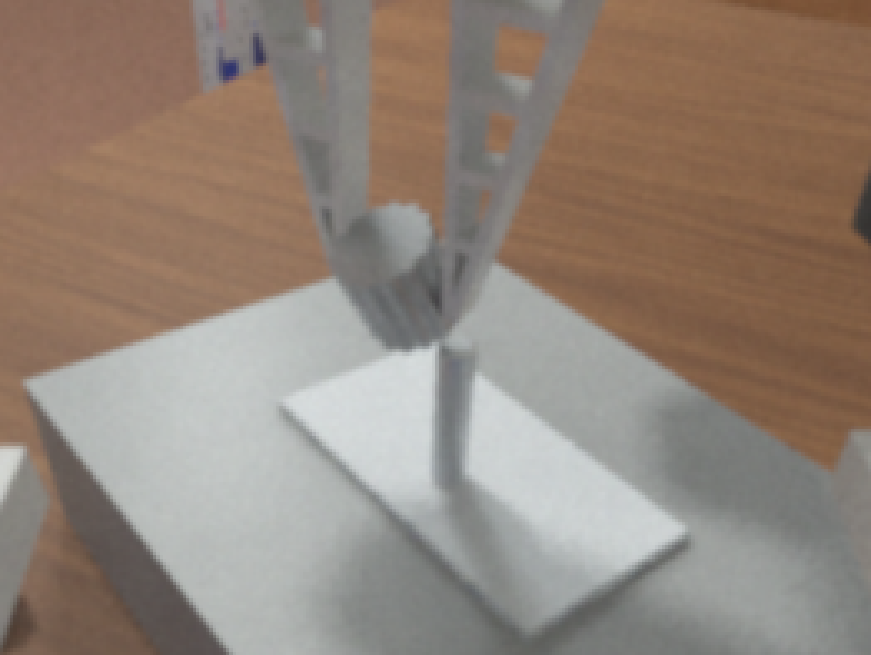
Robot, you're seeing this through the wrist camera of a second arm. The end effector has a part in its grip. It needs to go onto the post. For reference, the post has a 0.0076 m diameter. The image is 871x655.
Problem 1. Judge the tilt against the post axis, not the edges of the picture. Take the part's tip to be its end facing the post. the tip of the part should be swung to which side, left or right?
left
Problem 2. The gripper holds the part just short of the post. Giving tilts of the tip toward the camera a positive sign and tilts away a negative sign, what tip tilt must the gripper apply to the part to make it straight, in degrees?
+18°
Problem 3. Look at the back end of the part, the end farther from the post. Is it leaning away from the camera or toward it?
Toward it
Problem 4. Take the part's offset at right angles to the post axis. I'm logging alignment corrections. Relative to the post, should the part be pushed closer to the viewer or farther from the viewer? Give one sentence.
It should be pushed closer to the viewer.
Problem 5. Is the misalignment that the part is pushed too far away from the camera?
Yes
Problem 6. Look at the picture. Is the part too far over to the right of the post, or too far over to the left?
left
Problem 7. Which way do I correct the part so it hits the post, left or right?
right
